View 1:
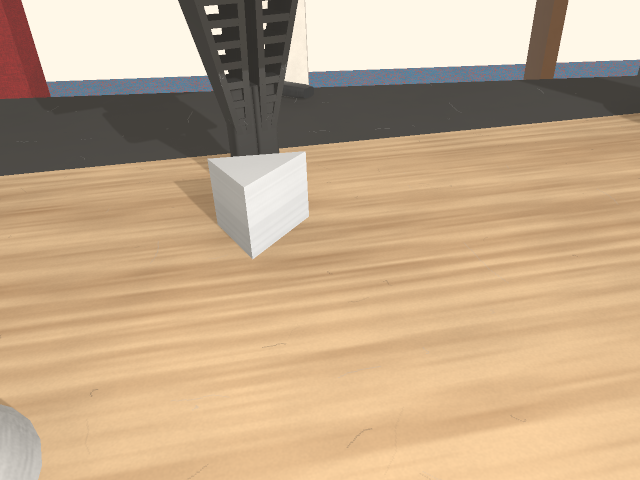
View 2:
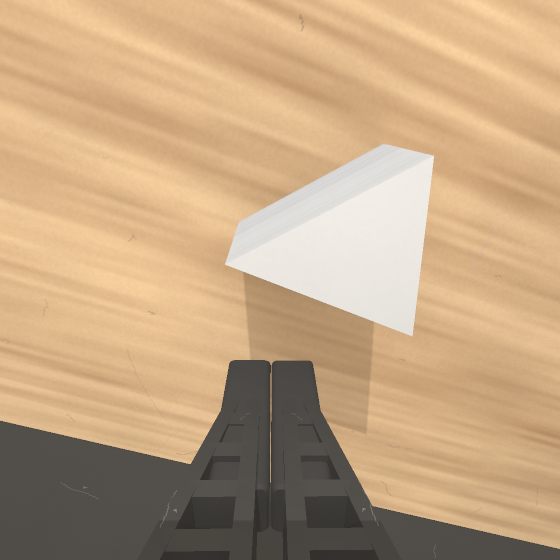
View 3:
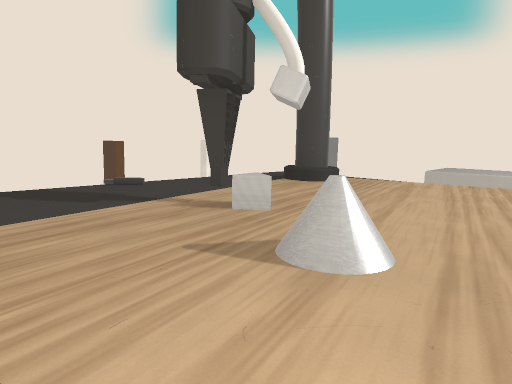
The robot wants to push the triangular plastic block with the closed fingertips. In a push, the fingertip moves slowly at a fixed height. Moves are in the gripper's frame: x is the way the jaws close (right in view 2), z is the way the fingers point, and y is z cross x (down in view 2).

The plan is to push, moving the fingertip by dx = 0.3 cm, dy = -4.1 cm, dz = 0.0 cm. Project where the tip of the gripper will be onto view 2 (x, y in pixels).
[286, 211]

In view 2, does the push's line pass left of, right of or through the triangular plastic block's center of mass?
Left of it

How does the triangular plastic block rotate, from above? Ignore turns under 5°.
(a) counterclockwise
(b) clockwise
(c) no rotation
b
